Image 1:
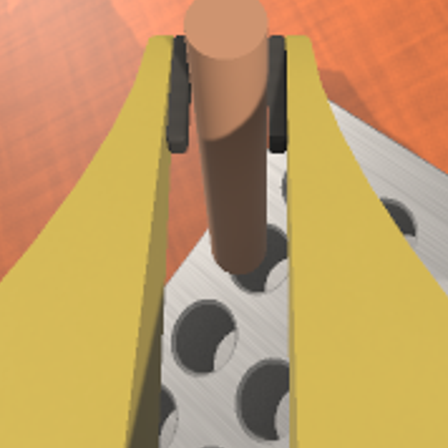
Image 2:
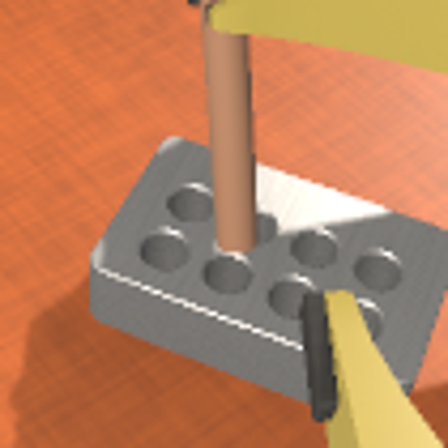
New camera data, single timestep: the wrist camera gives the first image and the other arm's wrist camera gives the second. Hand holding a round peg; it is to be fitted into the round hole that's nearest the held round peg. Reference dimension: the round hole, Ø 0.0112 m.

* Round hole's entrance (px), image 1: (260, 258)
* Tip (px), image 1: (238, 246)
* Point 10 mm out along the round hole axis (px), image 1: (241, 241)
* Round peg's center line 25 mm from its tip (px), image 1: (235, 186)
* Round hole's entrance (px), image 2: (228, 273)
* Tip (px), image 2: (237, 242)
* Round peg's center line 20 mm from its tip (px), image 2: (233, 164)
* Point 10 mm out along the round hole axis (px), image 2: (232, 245)
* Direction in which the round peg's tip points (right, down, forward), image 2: [0.11, 0.89, 0.44]
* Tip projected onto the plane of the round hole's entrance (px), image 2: (232, 272)
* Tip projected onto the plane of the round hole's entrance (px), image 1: (260, 265)
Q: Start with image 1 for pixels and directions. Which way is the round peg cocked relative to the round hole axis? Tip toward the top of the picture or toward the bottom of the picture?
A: Down
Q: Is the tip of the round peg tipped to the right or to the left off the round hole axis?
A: Left
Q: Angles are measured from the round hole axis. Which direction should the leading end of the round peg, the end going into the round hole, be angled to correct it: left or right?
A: right
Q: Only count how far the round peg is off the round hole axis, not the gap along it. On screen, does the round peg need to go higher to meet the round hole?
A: Yes
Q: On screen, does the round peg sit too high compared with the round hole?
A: No
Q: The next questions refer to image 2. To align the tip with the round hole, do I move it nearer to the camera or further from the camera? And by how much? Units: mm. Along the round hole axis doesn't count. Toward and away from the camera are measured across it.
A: 0.5 mm nearer
